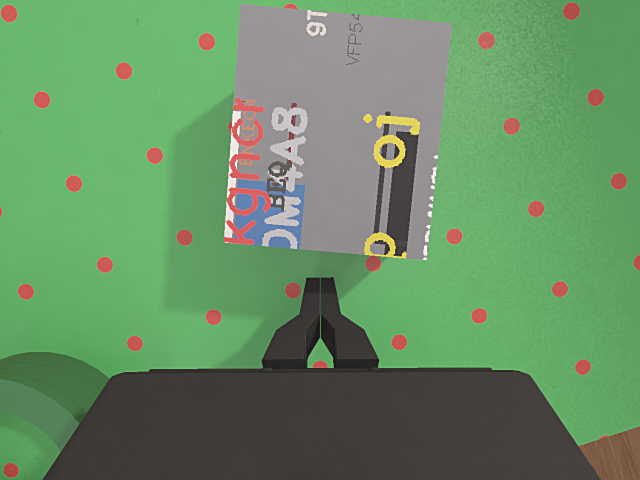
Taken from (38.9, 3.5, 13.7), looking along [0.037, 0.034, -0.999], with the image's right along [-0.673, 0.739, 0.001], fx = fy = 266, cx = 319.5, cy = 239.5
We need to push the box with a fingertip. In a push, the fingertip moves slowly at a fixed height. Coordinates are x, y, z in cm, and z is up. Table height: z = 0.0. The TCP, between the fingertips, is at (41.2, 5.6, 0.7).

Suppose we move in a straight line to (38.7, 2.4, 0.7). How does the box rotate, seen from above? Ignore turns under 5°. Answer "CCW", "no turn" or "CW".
CW

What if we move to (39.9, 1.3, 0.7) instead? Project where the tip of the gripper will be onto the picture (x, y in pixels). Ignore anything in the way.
(272, 210)
